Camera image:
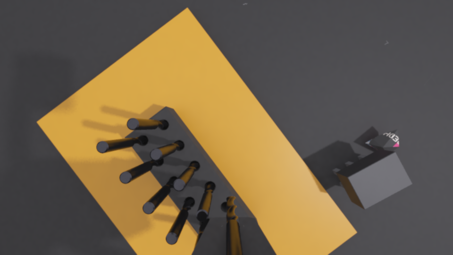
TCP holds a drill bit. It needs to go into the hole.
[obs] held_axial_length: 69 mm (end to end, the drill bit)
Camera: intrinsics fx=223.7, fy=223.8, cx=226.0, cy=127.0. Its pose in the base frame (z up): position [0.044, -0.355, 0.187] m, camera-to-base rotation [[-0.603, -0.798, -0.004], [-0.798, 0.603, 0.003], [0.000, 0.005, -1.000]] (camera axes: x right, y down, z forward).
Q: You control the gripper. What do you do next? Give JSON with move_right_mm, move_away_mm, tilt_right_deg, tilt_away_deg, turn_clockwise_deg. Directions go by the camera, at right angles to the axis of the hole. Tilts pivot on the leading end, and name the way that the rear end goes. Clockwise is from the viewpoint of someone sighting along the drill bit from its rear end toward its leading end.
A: {"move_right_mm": -3.6, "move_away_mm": 12.2, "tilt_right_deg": 0, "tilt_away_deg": 0, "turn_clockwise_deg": 0}
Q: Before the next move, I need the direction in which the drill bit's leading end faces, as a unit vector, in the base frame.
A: [0.00, 0.00, -1.00]
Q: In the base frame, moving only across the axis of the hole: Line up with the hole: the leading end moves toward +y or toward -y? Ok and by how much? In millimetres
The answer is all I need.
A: +y, 10 mm
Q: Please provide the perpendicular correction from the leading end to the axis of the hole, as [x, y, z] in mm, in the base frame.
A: [-7.8, 10.1, 0.0]
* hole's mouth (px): [225, 207]
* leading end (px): [231, 198]
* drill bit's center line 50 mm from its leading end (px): [233, 239]
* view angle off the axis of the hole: 20°
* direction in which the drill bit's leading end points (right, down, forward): [0.00, 0.00, 1.00]
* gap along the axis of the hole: 19 mm
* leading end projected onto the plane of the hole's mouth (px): [230, 189]
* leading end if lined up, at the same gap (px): [225, 218]
